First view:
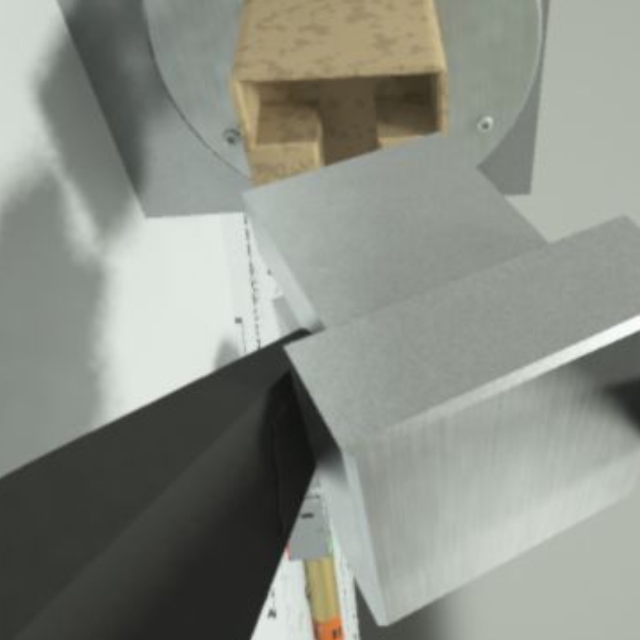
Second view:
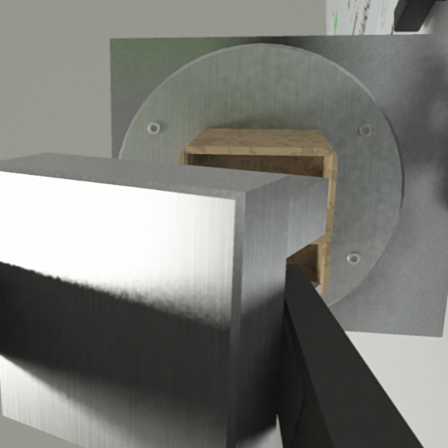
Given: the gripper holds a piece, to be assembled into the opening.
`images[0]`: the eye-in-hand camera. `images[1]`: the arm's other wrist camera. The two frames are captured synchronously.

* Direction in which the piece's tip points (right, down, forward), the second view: [0.56, -0.24, 0.79]
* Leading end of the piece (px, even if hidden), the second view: [250, 245]
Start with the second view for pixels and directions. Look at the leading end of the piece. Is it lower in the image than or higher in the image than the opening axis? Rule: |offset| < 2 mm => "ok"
ok
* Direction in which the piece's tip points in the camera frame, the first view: [-0.50, -0.68, 0.54]
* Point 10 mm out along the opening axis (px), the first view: [351, 196]
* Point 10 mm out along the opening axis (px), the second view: [253, 233]
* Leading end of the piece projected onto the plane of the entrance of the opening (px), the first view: [351, 166]
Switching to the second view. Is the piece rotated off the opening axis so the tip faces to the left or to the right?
Right
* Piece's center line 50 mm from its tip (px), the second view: [122, 313]
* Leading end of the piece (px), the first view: [354, 240]
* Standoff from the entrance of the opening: 22.4 mm
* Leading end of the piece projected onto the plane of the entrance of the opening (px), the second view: [253, 222]
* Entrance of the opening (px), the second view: [254, 223]
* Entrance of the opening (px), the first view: [350, 165]
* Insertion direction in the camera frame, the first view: [-0.11, -0.77, 0.63]
